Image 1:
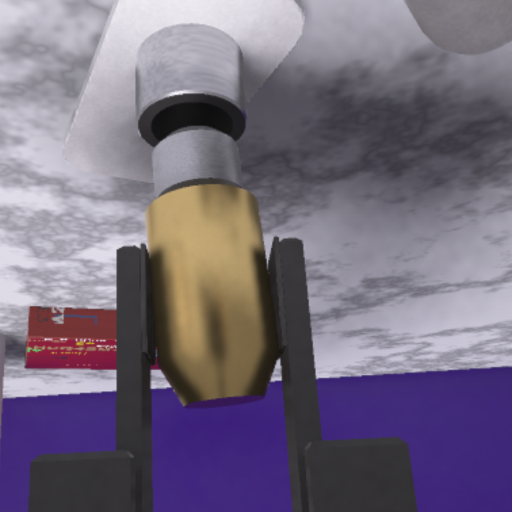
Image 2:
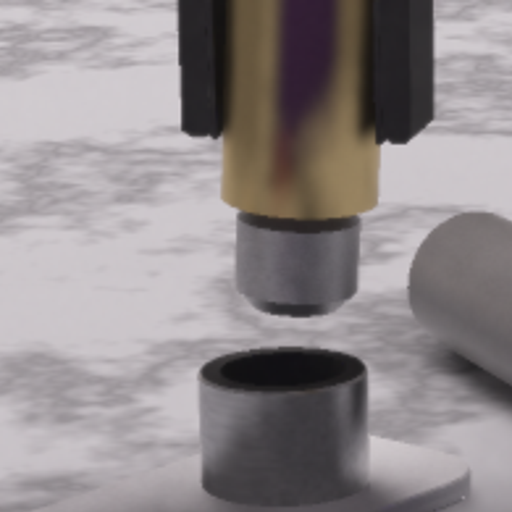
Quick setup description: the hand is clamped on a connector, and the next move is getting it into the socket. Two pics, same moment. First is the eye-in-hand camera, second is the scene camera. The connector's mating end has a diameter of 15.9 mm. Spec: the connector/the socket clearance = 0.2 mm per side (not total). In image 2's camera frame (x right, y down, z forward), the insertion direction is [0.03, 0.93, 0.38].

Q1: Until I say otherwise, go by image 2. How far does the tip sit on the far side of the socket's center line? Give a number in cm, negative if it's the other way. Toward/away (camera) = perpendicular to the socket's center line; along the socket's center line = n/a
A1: +0.51
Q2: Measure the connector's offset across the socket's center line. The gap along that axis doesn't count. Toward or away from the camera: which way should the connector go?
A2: Toward the camera
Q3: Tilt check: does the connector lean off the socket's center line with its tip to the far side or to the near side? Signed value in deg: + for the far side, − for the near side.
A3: +1.0
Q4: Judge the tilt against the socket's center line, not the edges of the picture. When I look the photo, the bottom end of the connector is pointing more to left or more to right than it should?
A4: left
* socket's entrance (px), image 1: (192, 127)
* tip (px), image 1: (193, 143)
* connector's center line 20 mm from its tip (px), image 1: (205, 243)
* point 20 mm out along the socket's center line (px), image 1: (195, 220)
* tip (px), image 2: (295, 305)
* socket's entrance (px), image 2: (282, 369)
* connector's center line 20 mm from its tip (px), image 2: (301, 152)
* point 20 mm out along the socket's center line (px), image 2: (278, 216)
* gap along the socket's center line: 0.70 cm
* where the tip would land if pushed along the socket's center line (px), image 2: (296, 358)
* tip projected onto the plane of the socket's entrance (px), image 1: (192, 110)
